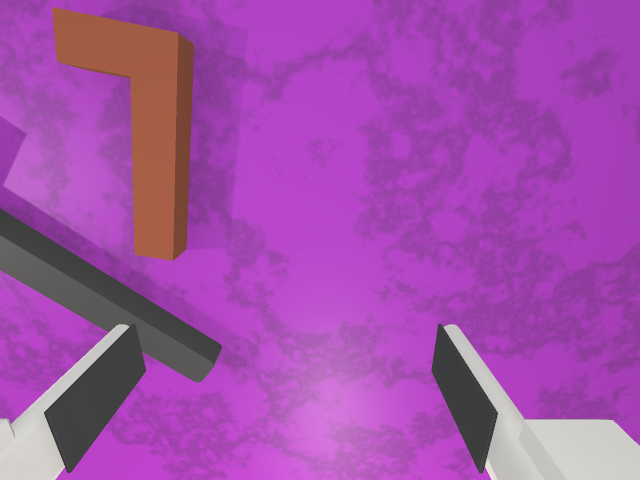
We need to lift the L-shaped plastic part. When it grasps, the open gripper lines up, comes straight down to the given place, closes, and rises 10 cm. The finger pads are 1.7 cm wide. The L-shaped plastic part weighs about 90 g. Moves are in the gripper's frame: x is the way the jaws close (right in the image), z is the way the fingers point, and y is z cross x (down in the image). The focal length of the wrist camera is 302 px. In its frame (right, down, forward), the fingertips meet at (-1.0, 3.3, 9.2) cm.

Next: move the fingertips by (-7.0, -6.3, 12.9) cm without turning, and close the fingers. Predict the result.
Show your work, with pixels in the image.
Open fingertips: (125, 132) and (264, 132)
Their height above the table: 0.7 cm
Way in: clear.
The fingers overlap it by 1.5 cm from their tips.
Width at the pads: 2.5 cm
Once gripped, the pads press on it head-on.
Weight: about 90 g
Center of mass: (150, 132), 0.7 cm horizontally from the middle of where it's gripped
The pads can hold that.
Answer: It's held firmly, and lifts cleanly.

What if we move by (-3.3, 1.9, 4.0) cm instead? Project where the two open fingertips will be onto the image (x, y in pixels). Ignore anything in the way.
(126, 322) and (324, 322)

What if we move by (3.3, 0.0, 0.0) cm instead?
(249, 347) and (543, 347)

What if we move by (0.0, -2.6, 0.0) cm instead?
(123, 270) and (445, 270)
